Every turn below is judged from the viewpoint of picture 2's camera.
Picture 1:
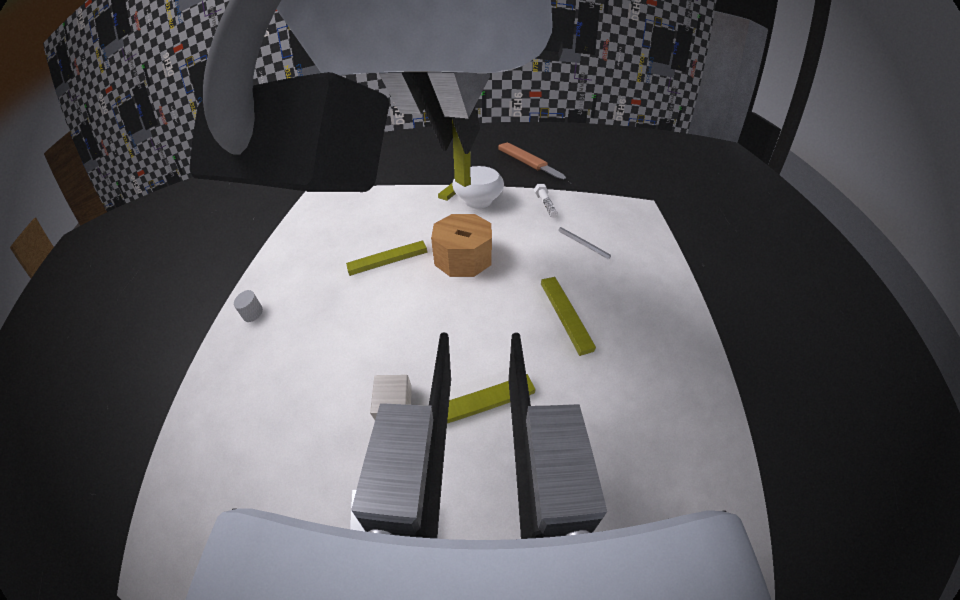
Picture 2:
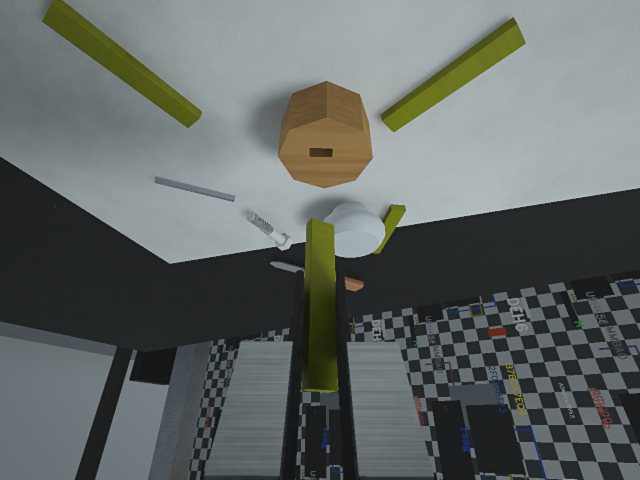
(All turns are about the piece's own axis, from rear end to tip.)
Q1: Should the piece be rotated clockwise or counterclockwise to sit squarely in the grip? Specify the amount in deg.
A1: 29° counterclockwise
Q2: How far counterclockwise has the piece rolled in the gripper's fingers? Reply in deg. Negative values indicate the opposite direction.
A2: -29
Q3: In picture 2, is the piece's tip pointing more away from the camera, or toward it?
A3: away
